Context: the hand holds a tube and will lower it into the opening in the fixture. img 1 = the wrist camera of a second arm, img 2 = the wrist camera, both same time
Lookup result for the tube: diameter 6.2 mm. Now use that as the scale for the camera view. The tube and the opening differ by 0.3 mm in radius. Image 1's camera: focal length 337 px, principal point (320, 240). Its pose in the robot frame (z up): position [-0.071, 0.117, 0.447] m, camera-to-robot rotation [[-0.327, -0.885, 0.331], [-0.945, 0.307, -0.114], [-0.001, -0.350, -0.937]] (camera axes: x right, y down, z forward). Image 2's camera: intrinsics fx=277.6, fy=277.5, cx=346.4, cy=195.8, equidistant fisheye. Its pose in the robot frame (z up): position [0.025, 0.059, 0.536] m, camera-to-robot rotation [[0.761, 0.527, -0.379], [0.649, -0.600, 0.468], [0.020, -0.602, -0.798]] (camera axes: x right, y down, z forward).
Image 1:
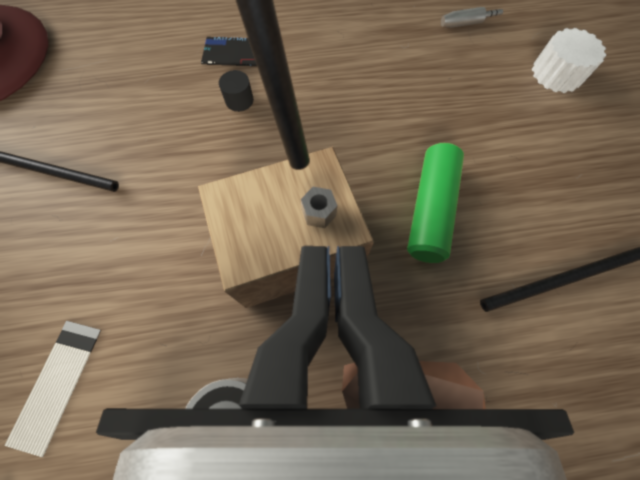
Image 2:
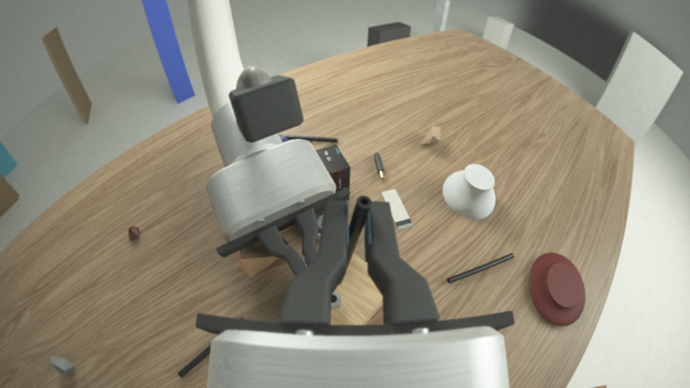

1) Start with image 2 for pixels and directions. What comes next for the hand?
Swing the tube's tail end 7 degrees to the left, pivoting on its lower end. Move the tube 4.3 mm to the left and 3.8 mm toward the viewer. Then push it straight in.
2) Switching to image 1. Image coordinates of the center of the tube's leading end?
(299, 161)
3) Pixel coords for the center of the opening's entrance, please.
(318, 202)
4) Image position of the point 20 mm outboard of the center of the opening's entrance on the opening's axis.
(318, 173)
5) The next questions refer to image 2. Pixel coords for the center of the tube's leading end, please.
(337, 280)
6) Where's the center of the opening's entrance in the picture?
(332, 298)
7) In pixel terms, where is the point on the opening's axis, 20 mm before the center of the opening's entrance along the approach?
(332, 290)
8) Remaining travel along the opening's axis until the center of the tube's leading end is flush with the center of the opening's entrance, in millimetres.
29.0 mm
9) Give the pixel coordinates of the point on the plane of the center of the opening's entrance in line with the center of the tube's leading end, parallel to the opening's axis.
(338, 293)
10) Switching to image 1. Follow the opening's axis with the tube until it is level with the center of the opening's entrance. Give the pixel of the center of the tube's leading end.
(304, 205)
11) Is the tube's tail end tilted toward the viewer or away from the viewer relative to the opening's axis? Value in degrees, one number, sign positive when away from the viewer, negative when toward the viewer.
3
